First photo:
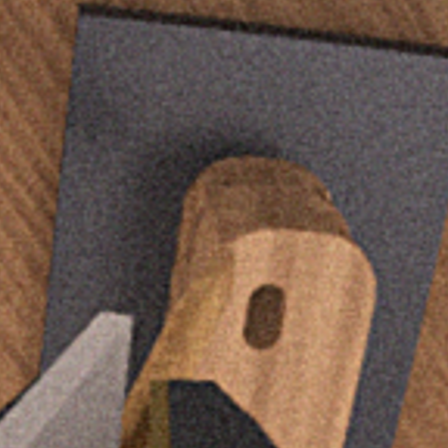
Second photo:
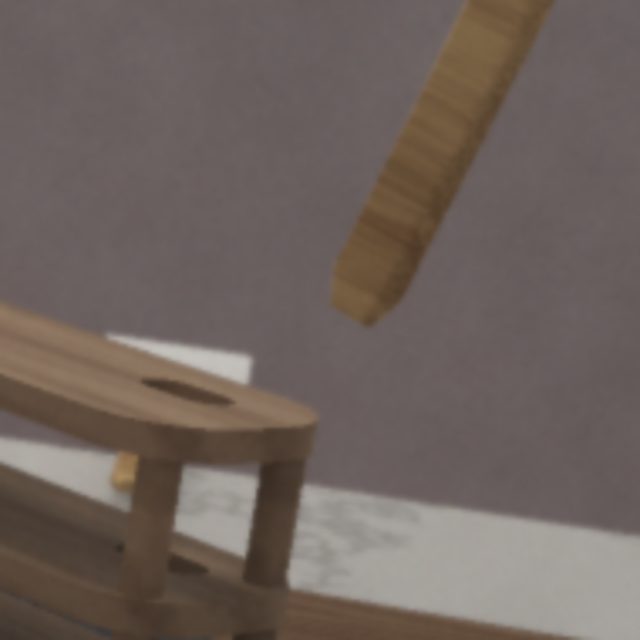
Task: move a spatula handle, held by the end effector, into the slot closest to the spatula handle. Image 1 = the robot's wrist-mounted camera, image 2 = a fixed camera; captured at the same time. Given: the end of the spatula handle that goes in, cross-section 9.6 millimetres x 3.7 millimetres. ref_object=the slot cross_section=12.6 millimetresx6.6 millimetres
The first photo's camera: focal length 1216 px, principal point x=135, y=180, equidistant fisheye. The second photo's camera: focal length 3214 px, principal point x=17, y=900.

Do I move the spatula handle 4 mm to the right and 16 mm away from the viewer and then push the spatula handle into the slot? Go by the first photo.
Not yet. Tilt the spatula handle's rear end 9° to the right and 16° away from the viewer, pivoting on its leading end. Then make that move, and guide it straight in.
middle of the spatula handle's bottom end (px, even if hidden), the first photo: x=225, y=269
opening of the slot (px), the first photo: x=264, y=317
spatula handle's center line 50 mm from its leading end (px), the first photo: x=177, y=352
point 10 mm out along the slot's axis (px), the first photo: x=273, y=343
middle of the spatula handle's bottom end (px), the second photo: x=350, y=316
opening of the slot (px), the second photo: x=187, y=391
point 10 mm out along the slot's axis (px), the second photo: x=201, y=302
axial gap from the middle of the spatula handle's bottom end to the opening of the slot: 11 mm
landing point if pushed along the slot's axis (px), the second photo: x=333, y=416
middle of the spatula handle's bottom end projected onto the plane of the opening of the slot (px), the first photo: x=216, y=242
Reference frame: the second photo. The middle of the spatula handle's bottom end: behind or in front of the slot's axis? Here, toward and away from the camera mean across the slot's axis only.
in front
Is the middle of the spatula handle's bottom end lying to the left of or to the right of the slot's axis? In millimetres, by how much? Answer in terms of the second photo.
right, 16 mm
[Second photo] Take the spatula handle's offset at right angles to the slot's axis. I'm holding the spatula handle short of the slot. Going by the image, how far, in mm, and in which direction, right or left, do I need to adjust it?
16 mm, left
